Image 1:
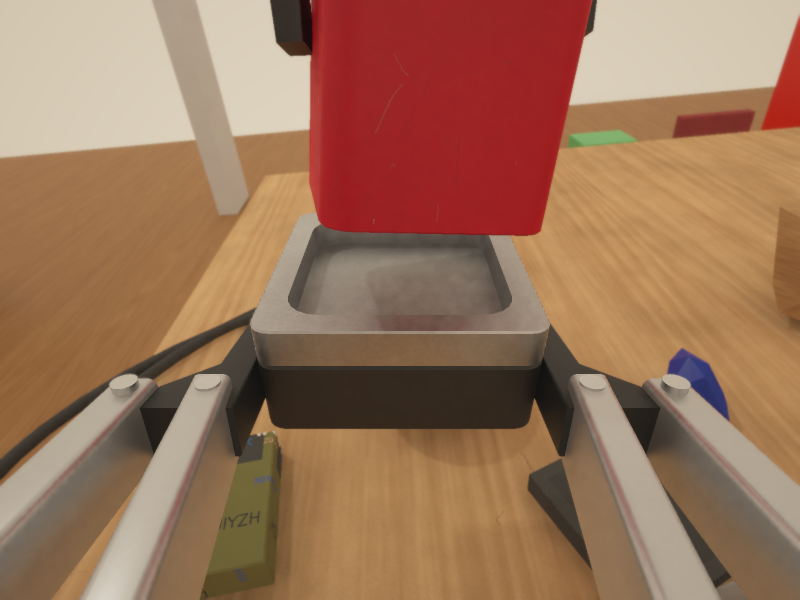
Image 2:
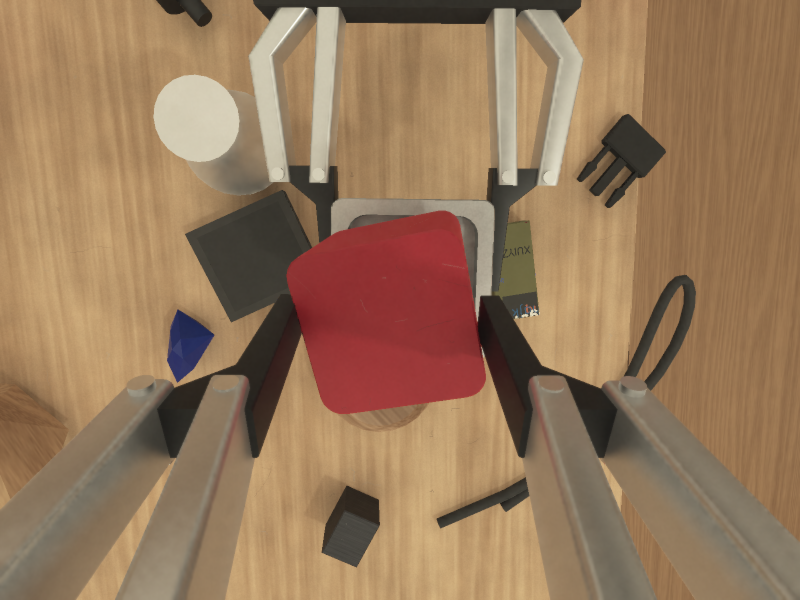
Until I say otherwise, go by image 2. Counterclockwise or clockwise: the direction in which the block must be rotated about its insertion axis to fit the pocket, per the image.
clockwise
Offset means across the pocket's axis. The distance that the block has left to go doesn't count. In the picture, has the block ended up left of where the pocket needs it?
Yes
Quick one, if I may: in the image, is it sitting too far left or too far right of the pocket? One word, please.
left
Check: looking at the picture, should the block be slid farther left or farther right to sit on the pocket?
Farther right
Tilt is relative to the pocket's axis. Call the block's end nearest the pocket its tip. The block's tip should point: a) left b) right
a
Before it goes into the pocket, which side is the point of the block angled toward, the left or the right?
It's angled toward the right.
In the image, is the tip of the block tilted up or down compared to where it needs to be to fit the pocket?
up
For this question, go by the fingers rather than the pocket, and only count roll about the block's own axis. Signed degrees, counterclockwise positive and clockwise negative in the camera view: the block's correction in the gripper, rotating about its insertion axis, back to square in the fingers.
-13°
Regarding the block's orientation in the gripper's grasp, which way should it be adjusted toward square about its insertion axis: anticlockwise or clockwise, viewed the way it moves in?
Clockwise
